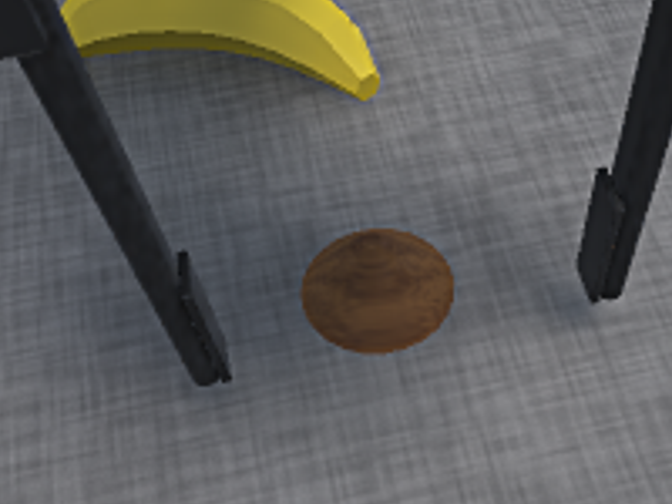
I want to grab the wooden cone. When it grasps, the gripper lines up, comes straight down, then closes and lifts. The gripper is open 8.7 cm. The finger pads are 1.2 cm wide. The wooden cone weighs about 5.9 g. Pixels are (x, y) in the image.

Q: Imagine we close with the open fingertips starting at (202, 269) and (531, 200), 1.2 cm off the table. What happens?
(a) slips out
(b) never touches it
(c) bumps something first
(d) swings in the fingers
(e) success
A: a
